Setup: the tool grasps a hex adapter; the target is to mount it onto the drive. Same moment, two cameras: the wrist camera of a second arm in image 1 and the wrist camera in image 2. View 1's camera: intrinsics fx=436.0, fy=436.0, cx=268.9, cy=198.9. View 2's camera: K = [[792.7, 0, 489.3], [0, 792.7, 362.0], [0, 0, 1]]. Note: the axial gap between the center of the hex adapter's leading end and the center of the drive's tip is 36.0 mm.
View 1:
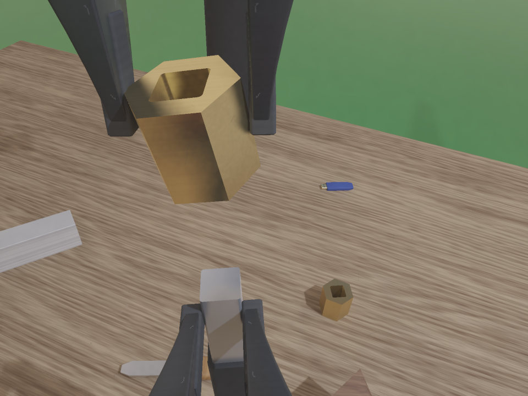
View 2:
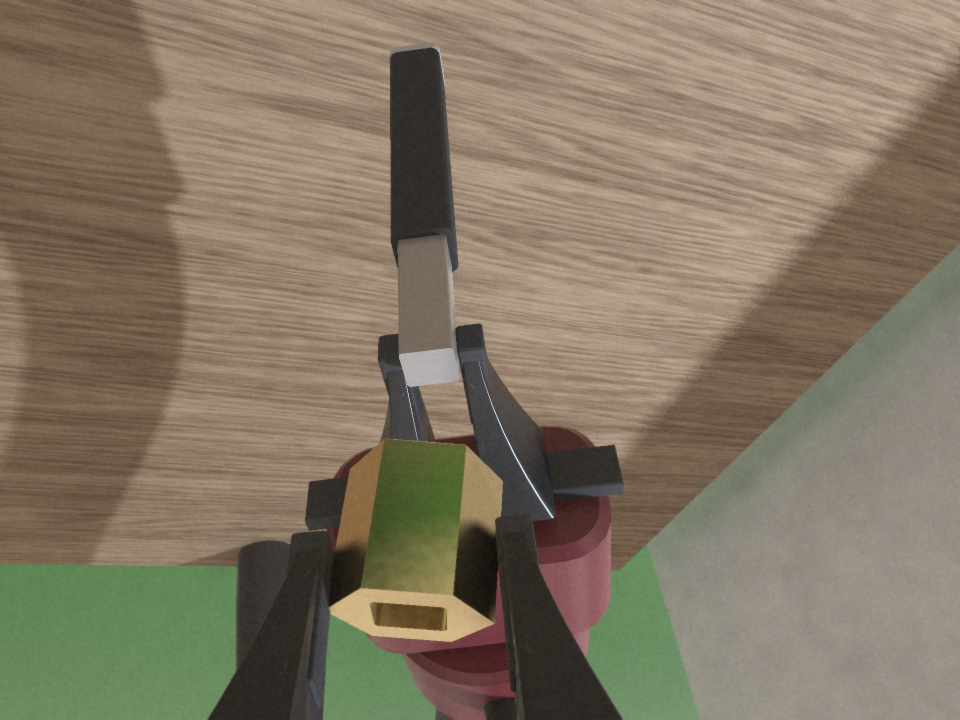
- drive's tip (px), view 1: [220, 283]
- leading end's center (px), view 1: [209, 170]
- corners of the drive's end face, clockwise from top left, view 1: [201, 269], [239, 266], [240, 299], [199, 302]
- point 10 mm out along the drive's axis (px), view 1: [217, 263]
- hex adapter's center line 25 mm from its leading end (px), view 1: [183, 94]
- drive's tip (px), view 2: [429, 367]
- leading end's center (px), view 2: [426, 473]
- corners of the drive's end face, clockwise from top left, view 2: [398, 354], [453, 347], [460, 380], [407, 387]
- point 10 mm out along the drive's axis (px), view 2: [431, 402]
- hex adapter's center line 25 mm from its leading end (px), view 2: [411, 601]
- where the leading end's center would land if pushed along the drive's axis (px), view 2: [421, 333]
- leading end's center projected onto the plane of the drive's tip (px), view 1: [221, 254]
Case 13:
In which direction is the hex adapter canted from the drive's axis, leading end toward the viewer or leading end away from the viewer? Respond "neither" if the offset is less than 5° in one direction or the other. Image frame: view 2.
neither
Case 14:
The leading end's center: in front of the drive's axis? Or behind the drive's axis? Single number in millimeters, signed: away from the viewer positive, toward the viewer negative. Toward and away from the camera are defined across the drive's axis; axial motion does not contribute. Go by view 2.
-12.3
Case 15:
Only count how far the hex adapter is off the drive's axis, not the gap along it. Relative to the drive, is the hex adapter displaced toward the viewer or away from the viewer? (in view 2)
Toward the viewer
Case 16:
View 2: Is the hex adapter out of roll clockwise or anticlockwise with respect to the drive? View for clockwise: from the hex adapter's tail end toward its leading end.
clockwise
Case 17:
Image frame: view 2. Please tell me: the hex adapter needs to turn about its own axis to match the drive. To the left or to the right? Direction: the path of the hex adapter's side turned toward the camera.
left
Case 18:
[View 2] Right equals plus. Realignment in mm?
1.5 mm
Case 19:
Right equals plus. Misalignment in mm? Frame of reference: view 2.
-1.5 mm
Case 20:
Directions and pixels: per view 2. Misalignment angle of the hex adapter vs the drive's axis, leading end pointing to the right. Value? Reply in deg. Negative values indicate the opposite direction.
8
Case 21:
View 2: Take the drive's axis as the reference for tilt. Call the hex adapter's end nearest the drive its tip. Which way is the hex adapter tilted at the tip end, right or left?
Right
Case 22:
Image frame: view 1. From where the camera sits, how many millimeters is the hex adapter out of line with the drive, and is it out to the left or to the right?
1.6 mm, to the right
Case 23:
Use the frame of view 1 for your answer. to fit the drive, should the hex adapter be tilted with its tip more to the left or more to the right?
left
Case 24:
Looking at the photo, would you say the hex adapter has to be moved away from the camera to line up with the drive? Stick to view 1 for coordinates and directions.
No
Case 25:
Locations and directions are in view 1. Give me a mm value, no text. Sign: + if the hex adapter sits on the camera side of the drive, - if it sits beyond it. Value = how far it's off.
-12.3
